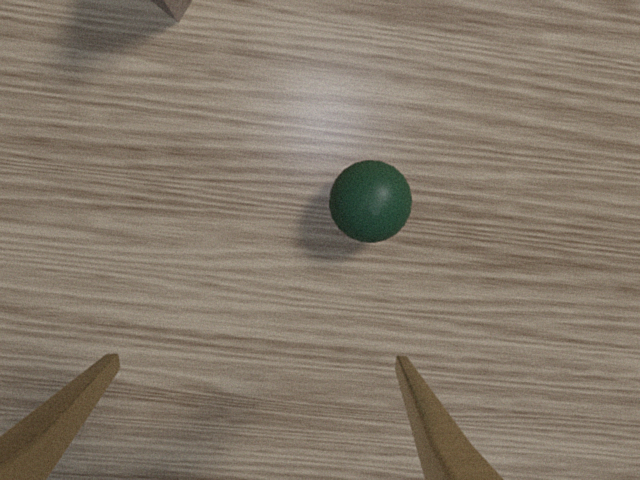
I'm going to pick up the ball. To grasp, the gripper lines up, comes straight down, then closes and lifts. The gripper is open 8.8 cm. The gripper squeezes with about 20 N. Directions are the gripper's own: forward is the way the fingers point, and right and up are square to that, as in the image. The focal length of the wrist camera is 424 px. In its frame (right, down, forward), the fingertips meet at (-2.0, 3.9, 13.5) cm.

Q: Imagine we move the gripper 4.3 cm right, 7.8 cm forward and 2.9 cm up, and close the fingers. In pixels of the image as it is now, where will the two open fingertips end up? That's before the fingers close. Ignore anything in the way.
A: (275, 213) and (459, 216)

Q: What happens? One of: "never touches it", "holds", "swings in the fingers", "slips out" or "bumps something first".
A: holds
